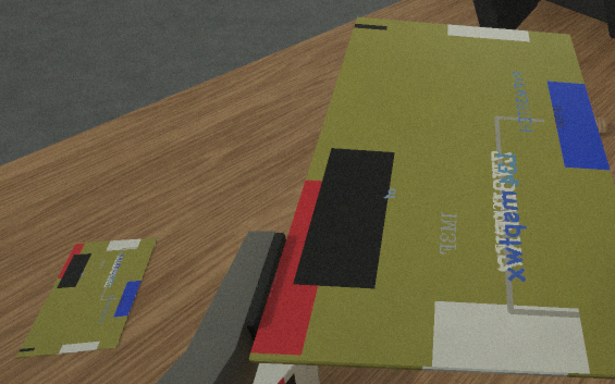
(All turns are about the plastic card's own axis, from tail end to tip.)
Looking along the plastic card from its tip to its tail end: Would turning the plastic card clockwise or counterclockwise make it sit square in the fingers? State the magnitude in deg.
5° clockwise

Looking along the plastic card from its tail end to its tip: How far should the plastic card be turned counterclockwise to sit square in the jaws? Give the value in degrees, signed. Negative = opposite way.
5

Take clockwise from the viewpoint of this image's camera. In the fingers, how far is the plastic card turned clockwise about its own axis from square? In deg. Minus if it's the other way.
5

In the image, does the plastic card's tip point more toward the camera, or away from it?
Away
